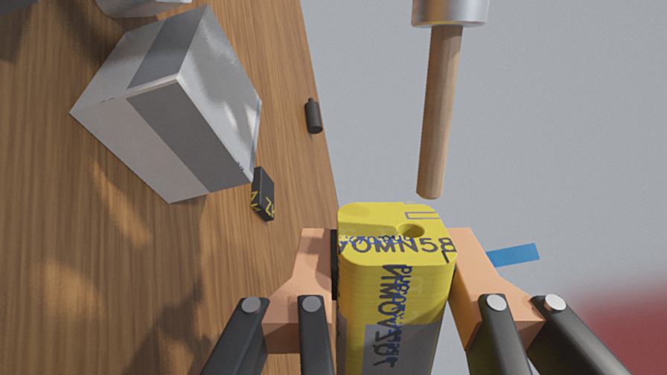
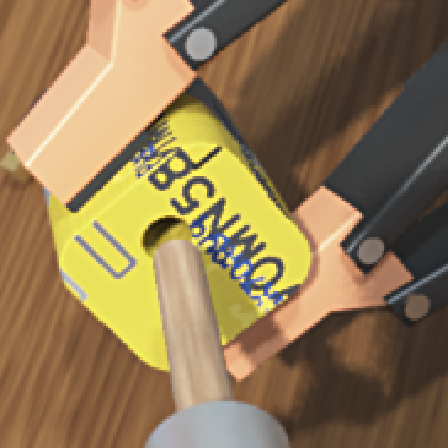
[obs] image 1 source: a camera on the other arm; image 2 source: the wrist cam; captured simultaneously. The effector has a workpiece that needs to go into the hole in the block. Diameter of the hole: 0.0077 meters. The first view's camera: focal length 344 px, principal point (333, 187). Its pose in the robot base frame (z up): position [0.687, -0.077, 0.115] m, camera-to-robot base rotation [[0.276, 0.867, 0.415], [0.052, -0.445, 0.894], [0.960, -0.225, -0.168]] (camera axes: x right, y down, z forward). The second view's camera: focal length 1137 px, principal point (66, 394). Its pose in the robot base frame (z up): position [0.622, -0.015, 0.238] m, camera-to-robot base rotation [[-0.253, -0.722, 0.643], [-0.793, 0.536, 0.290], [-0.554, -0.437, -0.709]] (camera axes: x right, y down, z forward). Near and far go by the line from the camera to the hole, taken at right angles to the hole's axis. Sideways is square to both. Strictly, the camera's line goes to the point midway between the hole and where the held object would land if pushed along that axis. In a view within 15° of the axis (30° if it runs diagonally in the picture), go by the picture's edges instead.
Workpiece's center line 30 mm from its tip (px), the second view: (201, 386)

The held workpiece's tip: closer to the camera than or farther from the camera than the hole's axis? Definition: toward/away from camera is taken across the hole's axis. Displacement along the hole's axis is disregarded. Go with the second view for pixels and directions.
Closer

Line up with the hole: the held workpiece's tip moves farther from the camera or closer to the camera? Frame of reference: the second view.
Farther
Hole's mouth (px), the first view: (410, 229)
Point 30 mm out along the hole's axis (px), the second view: (207, 342)

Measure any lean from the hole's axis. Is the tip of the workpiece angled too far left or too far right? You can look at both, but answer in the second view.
Too far right

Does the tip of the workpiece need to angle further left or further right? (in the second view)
Further left
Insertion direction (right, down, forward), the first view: [-0.01, 0.89, 0.46]

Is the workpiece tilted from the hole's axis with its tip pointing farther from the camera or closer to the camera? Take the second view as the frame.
Closer

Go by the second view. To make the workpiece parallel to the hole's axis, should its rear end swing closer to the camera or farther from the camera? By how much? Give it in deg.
Closer, 2°
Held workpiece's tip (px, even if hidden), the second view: (176, 257)
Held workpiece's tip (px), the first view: (428, 196)
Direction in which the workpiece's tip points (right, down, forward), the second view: [-0.03, -0.62, 0.78]
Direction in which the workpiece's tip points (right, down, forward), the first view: [0.00, 0.93, 0.37]
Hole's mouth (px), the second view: (168, 240)
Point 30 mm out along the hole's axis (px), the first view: (423, 132)
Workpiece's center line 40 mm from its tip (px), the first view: (445, 39)
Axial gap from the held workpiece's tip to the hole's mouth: 12.2 mm
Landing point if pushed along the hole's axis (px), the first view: (422, 232)
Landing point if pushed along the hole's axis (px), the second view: (162, 220)

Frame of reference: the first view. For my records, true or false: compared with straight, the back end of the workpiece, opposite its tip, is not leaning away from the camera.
False

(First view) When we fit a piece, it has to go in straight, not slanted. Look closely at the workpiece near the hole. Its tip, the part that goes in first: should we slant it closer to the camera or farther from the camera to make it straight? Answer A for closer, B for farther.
B
